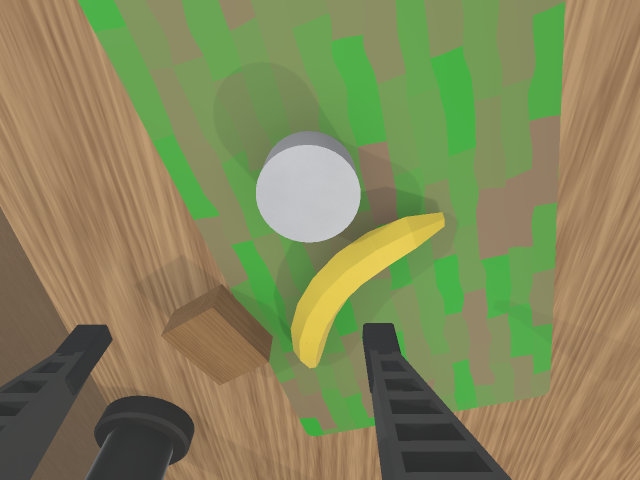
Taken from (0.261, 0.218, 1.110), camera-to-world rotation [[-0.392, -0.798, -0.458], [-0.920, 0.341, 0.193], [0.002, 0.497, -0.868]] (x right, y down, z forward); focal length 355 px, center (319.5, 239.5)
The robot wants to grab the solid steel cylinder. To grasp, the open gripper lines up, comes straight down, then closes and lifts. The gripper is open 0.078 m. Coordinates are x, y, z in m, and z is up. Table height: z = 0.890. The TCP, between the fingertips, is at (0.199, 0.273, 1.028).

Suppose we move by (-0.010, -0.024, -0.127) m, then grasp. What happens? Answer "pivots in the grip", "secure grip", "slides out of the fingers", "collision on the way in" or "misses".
secure grip
